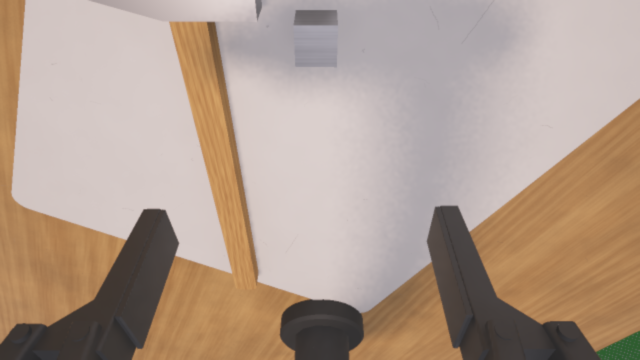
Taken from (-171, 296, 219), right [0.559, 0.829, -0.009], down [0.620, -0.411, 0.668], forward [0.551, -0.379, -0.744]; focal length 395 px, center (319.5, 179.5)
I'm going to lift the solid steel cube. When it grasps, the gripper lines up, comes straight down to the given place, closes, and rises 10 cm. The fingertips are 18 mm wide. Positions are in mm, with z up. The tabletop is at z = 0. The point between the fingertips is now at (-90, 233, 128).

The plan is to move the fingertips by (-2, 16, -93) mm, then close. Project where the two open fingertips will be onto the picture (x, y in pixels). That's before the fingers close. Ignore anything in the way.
(243, 73) and (421, 69)

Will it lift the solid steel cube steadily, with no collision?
No
